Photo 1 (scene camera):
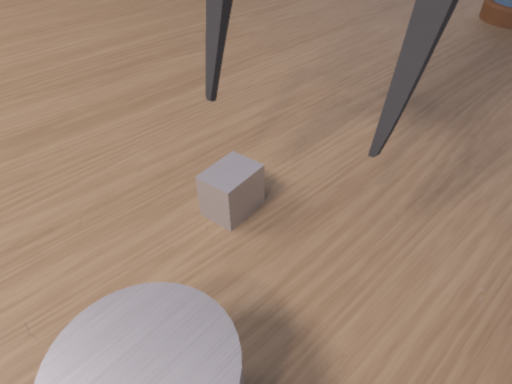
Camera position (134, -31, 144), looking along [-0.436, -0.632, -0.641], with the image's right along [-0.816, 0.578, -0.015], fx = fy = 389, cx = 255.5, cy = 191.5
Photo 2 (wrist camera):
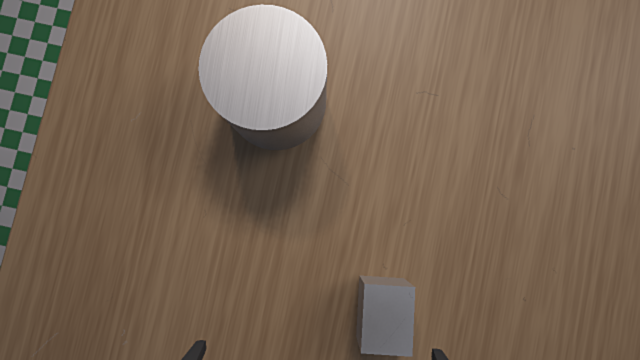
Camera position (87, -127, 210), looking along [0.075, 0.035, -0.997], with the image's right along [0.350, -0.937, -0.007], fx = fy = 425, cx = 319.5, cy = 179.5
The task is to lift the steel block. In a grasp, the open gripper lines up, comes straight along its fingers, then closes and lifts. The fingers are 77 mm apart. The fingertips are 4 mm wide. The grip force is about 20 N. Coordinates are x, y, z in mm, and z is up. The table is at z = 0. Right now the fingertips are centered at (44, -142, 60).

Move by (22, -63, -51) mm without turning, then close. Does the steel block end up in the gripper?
No.

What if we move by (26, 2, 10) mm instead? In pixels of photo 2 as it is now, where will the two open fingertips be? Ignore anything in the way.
(220, 273) and (459, 281)

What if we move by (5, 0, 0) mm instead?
(211, 331) and (436, 339)
